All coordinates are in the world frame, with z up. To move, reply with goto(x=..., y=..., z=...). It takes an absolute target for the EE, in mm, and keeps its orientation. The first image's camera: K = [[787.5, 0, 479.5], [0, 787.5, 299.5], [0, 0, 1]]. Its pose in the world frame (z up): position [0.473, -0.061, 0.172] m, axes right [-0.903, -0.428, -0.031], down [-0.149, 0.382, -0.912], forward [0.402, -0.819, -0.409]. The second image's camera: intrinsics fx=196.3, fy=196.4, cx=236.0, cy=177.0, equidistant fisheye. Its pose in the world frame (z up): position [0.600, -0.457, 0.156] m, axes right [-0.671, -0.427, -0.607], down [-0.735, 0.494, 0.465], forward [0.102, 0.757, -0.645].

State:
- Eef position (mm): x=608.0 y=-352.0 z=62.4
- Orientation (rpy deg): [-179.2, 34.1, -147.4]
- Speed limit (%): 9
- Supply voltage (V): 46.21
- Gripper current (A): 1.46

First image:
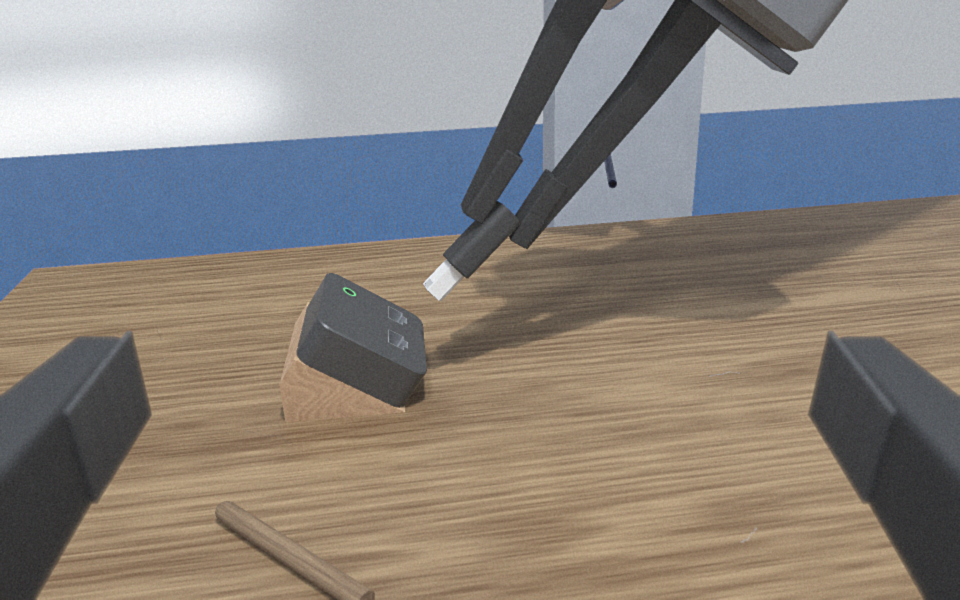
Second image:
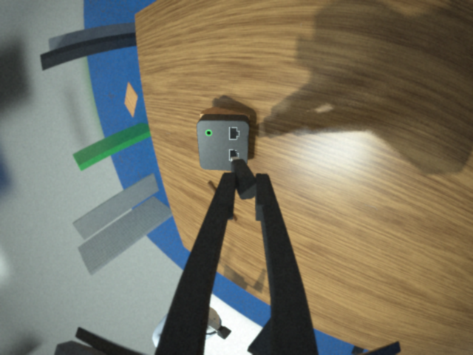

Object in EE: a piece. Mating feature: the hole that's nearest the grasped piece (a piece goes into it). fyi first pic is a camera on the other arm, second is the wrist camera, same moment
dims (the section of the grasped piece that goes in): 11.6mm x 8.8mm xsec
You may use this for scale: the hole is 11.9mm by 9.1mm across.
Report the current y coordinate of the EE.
-352.0
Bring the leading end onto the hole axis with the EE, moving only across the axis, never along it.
goto(x=607.0, y=-345.3, z=64.2)
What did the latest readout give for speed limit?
9%
